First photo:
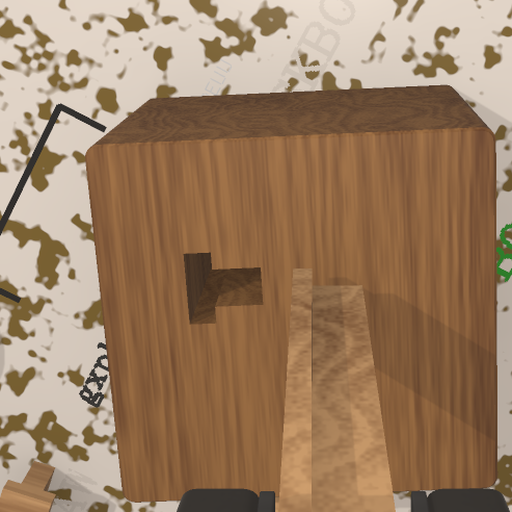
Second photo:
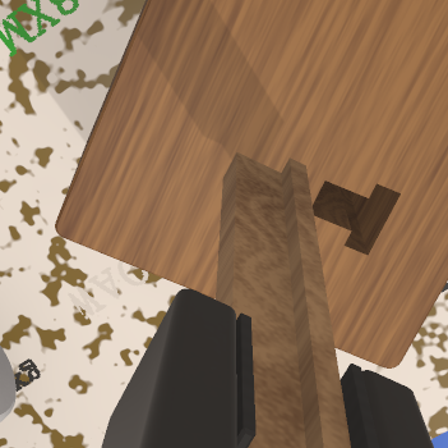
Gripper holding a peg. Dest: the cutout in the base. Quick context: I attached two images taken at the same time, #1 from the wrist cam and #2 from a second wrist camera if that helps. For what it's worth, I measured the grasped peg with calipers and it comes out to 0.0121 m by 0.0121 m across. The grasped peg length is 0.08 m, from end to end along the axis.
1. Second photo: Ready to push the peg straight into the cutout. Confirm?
Not yet. Roll the peg 3° counterclockwise, as seen from its tail end. Shift the peg 1.50 cm right and 1.15 cm away from the camera. Then slide it straight in.
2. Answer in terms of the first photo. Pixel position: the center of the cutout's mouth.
[224, 287]
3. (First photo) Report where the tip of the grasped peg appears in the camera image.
[327, 300]
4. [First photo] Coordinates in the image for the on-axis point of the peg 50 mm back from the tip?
[336, 493]
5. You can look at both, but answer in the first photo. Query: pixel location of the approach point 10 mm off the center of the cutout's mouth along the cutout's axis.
[216, 312]
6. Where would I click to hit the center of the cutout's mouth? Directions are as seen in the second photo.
[350, 211]
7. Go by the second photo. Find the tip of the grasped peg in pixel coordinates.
[260, 179]
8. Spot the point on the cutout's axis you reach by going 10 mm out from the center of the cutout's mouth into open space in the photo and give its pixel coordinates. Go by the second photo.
[357, 235]
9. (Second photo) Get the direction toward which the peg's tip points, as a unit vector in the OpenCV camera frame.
[0.09, -0.27, 0.96]
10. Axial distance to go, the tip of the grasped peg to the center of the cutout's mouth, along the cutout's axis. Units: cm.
0.52 cm
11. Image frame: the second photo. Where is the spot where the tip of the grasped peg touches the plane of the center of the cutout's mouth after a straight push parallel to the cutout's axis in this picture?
[259, 168]
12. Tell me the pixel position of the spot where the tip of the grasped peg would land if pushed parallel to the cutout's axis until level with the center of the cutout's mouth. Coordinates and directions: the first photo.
[328, 288]
